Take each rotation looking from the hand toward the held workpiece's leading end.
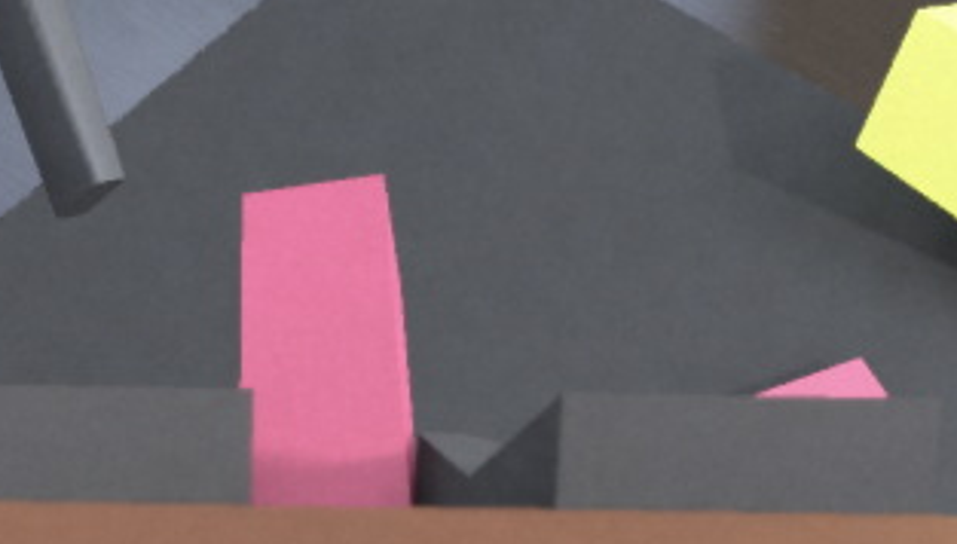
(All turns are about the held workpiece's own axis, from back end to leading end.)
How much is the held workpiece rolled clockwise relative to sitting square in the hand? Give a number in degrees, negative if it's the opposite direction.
-10.8
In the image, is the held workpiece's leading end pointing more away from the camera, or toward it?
Away
